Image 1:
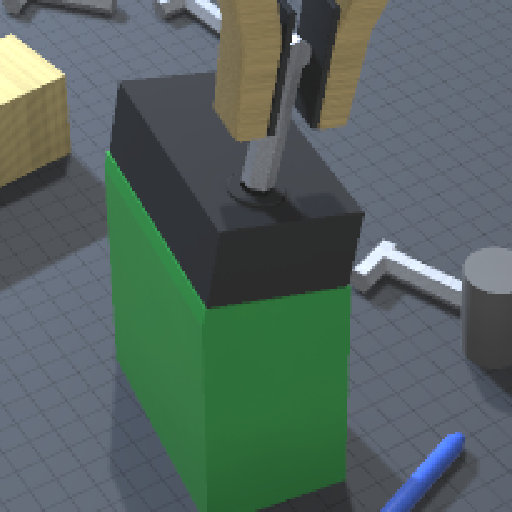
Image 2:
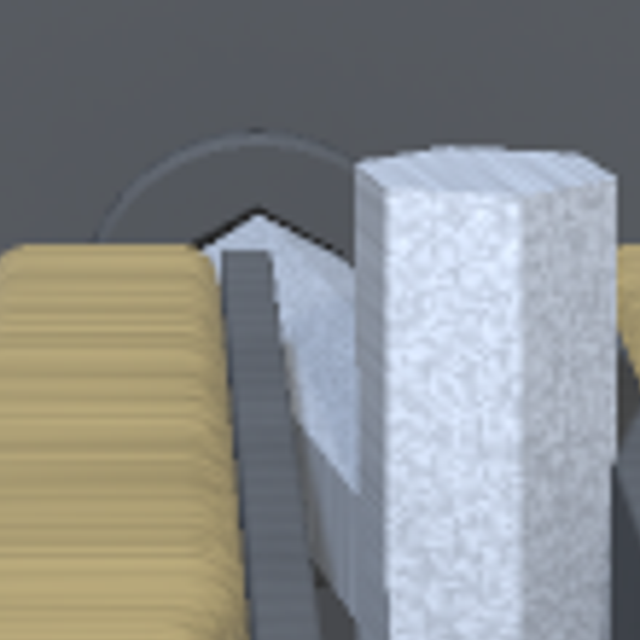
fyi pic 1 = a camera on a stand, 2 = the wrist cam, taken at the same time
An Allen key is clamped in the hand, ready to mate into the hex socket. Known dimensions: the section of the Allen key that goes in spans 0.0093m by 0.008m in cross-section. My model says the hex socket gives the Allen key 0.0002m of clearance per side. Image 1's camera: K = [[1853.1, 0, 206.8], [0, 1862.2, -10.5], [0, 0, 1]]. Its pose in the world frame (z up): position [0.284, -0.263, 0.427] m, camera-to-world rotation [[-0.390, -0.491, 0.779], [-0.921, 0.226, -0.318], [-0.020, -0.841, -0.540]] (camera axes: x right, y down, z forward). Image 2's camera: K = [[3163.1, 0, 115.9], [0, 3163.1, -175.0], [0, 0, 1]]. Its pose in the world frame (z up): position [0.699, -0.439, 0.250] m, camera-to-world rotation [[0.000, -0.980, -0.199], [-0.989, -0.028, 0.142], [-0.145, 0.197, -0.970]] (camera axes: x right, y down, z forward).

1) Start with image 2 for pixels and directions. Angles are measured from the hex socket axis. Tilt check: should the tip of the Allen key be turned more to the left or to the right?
right
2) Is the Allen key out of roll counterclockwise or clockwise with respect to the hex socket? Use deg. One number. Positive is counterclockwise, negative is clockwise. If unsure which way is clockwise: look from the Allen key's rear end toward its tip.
0
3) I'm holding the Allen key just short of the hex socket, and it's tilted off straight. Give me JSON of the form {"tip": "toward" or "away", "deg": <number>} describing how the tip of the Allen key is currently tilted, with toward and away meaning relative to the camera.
{"tip": "away", "deg": 5}
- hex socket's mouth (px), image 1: [256, 187]
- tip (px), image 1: [257, 184]
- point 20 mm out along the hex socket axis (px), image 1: [268, 125]
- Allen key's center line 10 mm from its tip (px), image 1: [265, 151]
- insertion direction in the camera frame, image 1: [-0.14, 0.87, 0.48]
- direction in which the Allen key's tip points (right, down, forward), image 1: [-0.20, 0.92, 0.33]
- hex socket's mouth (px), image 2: [256, 302]
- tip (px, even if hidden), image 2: [257, 308]
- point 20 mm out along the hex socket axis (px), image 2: [292, 470]
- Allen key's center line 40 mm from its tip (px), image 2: [481, 568]
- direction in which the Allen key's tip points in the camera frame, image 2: [-0.15, -0.08, 0.99]
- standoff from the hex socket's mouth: 0.8 mm
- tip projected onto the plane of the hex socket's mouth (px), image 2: [256, 302]
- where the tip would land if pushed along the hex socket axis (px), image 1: [256, 187]
